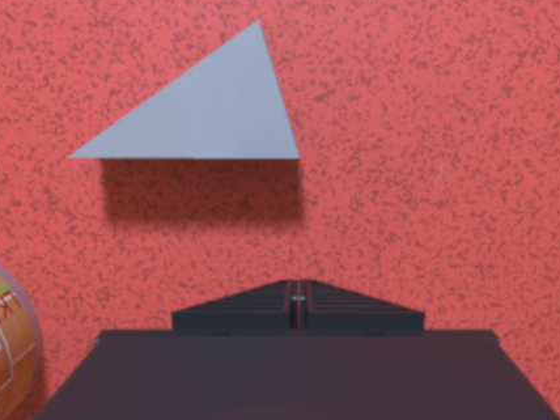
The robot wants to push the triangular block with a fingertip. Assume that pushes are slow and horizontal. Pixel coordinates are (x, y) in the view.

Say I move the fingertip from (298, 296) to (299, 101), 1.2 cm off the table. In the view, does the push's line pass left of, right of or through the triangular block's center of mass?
Right of it

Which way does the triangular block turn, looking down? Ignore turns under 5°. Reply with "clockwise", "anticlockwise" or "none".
anticlockwise
